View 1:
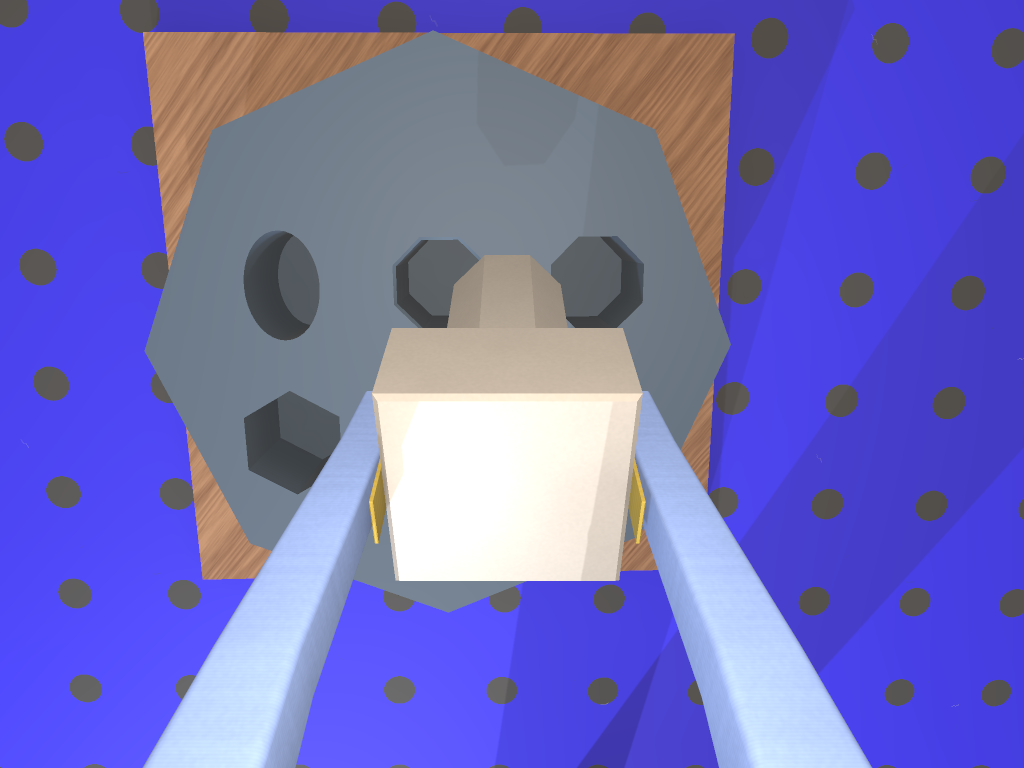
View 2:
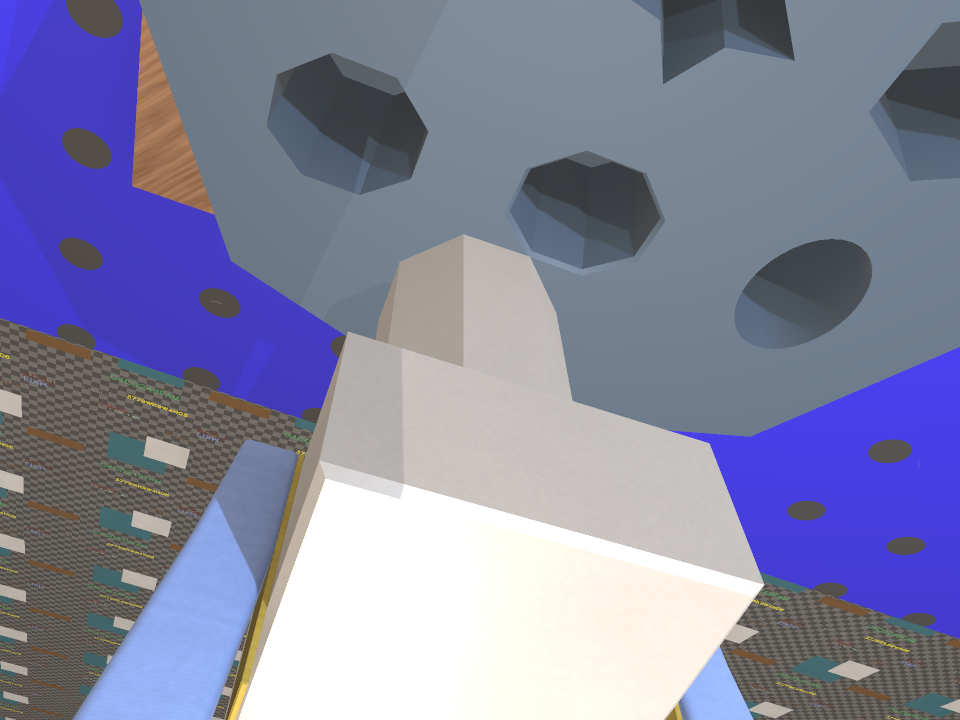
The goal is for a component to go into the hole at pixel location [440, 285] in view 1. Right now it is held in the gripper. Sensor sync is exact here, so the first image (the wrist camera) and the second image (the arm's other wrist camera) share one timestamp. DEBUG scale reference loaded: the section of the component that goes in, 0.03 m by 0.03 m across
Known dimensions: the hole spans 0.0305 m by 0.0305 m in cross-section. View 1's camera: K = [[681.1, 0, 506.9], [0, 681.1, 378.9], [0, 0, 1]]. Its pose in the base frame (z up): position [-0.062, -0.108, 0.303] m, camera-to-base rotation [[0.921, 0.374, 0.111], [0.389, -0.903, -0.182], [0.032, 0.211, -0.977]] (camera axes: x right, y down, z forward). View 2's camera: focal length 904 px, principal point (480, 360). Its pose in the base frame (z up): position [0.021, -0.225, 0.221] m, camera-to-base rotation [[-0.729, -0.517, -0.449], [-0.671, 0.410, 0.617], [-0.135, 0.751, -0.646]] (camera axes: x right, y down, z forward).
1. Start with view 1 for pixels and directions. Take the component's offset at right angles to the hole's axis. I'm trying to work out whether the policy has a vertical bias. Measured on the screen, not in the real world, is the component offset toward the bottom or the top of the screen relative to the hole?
Bottom
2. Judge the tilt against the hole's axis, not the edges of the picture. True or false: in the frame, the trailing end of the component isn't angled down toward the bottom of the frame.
False
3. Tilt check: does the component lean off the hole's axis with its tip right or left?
Right
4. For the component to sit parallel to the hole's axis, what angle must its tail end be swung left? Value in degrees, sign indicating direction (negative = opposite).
-2
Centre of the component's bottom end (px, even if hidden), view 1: (507, 303)
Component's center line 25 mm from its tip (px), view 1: (507, 346)
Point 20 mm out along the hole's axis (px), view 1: (436, 289)
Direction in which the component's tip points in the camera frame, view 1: [0.00, -0.53, 0.85]
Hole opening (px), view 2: (584, 217)
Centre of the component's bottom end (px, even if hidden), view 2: (467, 314)
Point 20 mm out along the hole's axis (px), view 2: (578, 280)
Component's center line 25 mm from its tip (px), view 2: (468, 388)
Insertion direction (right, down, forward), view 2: [0.14, -0.75, 0.65]
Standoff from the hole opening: 41.4 mm
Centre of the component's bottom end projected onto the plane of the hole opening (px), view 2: (495, 175)
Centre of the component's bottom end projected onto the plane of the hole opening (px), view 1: (503, 291)
